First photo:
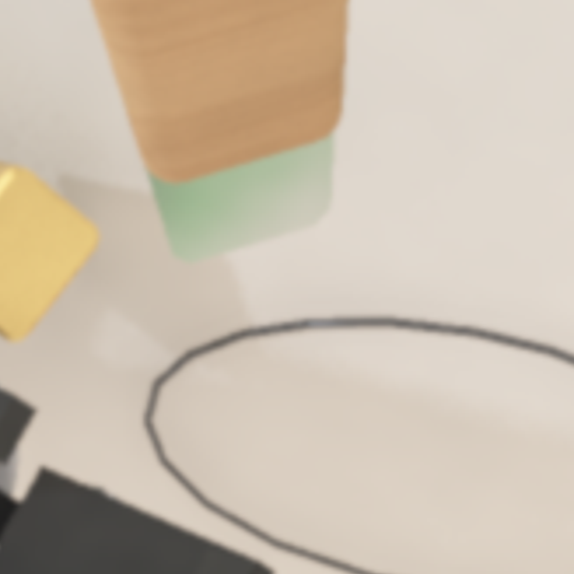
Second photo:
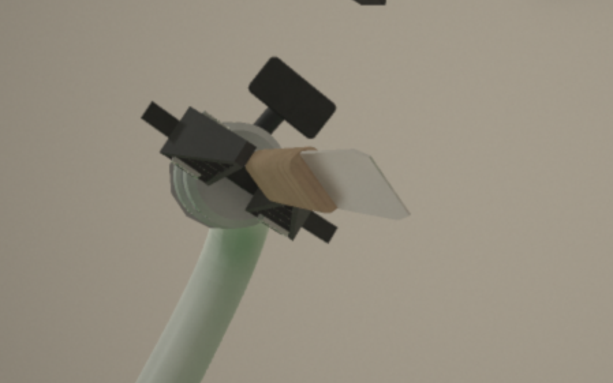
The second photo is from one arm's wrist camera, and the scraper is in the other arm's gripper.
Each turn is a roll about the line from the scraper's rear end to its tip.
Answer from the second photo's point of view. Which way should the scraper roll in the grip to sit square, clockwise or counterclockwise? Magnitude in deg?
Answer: Counterclockwise, 20°
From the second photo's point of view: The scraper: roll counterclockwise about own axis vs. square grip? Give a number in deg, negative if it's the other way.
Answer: -20
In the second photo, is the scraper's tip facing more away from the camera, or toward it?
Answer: Toward
